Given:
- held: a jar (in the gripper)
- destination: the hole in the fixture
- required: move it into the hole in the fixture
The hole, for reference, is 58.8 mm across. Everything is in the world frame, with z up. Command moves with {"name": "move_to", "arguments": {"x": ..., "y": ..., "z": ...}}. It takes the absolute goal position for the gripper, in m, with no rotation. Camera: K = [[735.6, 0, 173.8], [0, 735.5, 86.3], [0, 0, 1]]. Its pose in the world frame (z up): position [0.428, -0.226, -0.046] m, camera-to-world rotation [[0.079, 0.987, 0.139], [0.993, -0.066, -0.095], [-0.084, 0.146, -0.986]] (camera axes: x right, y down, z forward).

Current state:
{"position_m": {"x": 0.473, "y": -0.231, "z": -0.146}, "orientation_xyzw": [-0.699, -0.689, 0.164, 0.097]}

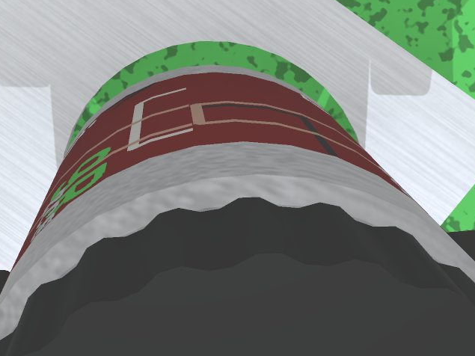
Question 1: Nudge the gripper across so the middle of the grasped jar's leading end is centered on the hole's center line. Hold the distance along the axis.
{"name": "move_to", "arguments": {"x": 0.470, "y": -0.231, "z": -0.146}}
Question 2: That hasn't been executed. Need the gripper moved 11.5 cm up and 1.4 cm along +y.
{"name": "move_to", "arguments": {"x": 0.473, "y": -0.217, "z": -0.031}}
